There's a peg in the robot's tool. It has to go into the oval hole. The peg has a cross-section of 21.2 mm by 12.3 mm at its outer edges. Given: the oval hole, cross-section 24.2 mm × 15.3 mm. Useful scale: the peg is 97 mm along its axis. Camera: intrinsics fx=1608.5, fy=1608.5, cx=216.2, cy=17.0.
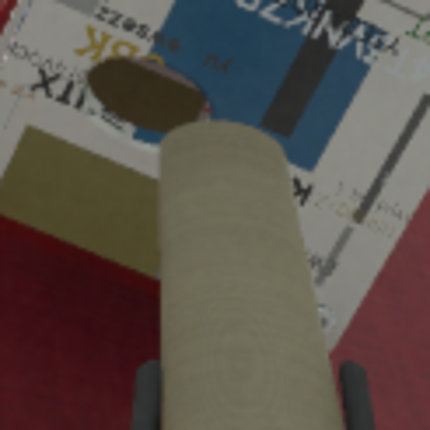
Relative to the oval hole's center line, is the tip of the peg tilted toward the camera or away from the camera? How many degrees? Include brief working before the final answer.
Tip at [222, 153]
50 mm back along its center line: [238, 291]
If it were straight, that would be at [222, 316]
The difference has a component of 25.0 px toward the camera
At about 6.39 px/mm, that's 25.0 / 6.39 = 3.9 mm
Its back end leans asin(3.9 / 50) = 4° that way, so its tip points away from the camera
Answer: 4 degrees away
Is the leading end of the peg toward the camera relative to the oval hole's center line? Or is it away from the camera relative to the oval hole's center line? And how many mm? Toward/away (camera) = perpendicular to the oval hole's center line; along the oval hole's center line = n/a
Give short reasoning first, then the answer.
Tip at [222, 153], oval hole at [147, 105]
Gap along the axis ≈ 20.2 mm
Pushed straight in, it lands at [221, 102]
Its miss has a component of 6.0 px toward the camera
Scale that way ≈ 5.16 px/mm
Offset = 6.0 / 5.16 = 1.2 mm
Answer: 1.2 mm toward
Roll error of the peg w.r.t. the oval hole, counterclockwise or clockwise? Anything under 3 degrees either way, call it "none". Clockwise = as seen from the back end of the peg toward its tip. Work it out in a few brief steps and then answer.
Across its tip, its midline runs from [166, 146] to [277, 160]
Matched to the oval hole, that would run from [171, 131] to [272, 174]
So it's rolled about 17° counterclockwise
Answer: counterclockwise
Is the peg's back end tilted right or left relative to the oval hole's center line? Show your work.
Tip at [222, 153]
50 mm back along its center line: [238, 291]
If it were straight, that would be at [222, 316]
The difference has a component of 13.8 px right
At about 7.37 px/mm, that's 13.8 / 7.37 = 1.9 mm
Its back end leans asin(1.9 / 50) = 2° that way, so its tip points left
Answer: right
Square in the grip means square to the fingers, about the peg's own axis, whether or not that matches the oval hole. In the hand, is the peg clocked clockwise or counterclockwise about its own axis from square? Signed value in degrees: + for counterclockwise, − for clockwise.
-8
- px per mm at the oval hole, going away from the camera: 5.2
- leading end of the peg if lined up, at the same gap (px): [142, 155]
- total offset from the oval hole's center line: 13.1 mm
